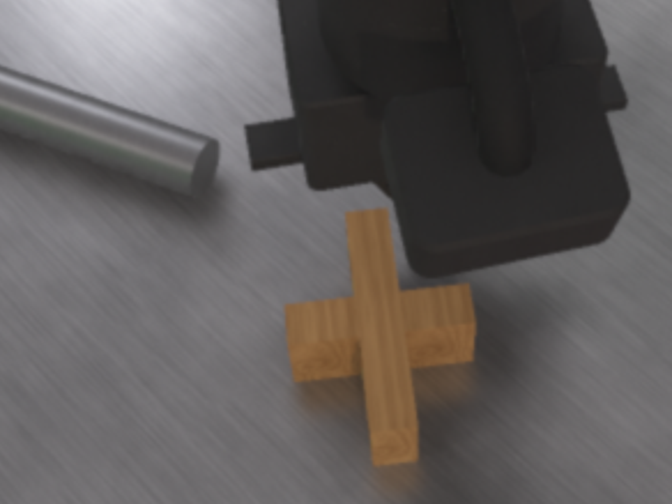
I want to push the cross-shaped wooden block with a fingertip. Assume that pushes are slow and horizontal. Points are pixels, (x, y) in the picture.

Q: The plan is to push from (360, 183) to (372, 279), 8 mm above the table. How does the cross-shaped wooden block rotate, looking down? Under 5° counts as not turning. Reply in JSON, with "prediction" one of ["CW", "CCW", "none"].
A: {"prediction": "none"}
